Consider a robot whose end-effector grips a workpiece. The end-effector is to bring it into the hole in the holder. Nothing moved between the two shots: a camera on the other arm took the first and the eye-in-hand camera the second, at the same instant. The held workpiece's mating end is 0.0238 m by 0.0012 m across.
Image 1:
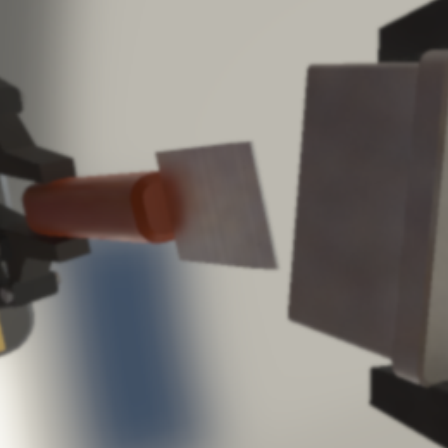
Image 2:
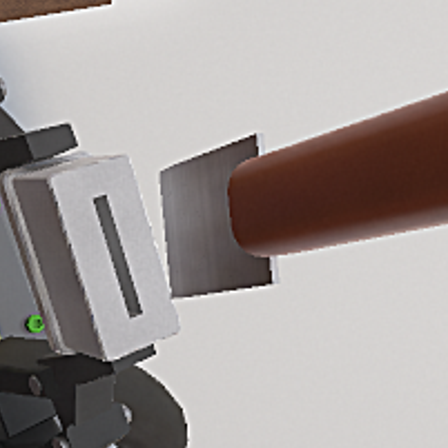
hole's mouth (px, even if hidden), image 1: (337, 195)
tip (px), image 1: (265, 206)
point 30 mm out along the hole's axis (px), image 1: (233, 176)
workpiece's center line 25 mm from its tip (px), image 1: (199, 206)
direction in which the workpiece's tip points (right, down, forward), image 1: [0.67, 0.00, -0.75]
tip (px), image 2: (166, 234)
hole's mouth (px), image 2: (118, 256)
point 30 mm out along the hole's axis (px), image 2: (179, 264)
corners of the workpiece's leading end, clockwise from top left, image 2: (158, 171), (161, 171), (174, 298), (171, 299)
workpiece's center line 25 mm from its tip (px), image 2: (227, 218)
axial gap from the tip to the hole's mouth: 22.4 mm
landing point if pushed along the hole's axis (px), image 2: (121, 231)
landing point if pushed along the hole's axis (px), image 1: (345, 223)
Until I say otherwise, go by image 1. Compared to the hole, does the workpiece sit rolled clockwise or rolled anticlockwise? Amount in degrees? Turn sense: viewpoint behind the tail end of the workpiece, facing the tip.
14° clockwise
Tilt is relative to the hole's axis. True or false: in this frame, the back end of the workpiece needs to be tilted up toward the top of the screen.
True
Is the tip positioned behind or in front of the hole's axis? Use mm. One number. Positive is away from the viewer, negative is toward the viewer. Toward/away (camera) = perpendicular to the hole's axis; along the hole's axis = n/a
2.8
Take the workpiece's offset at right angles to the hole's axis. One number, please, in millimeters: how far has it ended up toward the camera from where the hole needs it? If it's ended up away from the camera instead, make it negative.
-2.8 mm
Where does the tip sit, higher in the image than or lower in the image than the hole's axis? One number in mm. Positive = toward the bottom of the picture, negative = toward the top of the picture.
4.1
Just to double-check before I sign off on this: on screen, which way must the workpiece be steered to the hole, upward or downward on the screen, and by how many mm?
Upward, 4.1 mm
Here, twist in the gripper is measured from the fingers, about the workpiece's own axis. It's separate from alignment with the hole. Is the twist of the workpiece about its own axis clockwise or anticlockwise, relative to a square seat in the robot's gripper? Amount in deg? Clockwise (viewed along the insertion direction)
0°
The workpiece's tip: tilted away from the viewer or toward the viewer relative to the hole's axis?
toward
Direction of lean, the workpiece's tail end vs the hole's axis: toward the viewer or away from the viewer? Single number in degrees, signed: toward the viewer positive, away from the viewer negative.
-4
